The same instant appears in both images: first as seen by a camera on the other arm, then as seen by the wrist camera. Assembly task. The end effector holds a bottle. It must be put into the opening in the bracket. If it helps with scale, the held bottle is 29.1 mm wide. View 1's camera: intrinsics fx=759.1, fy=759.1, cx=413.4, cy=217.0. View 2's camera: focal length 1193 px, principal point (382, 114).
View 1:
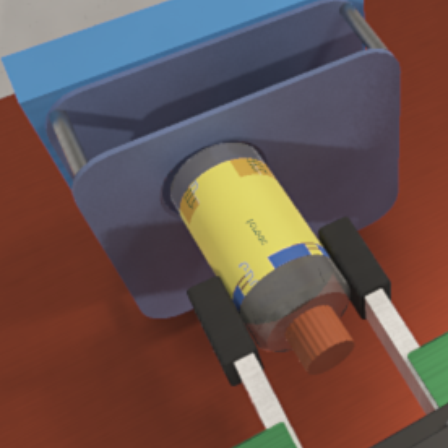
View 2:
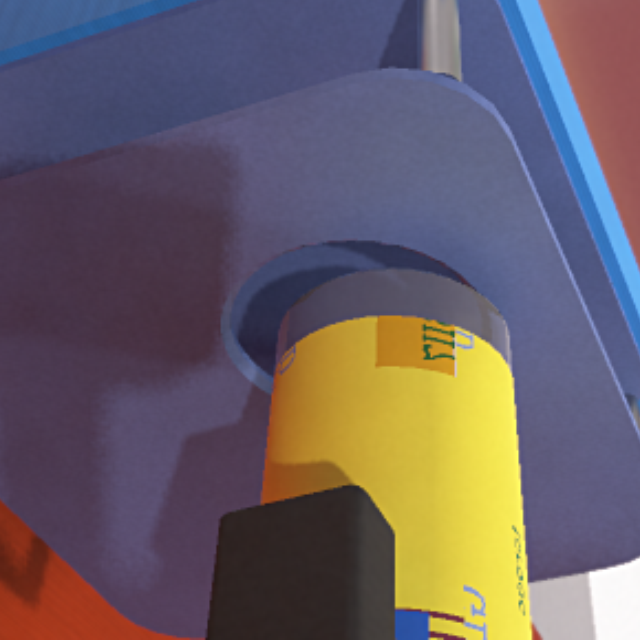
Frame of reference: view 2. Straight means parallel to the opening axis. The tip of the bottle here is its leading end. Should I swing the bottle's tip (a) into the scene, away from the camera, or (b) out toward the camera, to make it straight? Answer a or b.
a
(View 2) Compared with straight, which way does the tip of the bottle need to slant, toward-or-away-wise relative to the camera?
Away from the camera
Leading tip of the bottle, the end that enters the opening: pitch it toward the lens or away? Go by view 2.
Away
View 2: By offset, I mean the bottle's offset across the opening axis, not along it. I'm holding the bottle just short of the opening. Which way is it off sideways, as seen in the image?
Right.
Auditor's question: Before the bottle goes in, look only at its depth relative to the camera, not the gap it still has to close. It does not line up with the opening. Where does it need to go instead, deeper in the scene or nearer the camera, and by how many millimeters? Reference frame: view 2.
Deeper in the scene, 2.0 mm
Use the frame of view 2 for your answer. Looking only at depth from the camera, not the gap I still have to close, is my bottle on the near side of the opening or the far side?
It's on the near side.
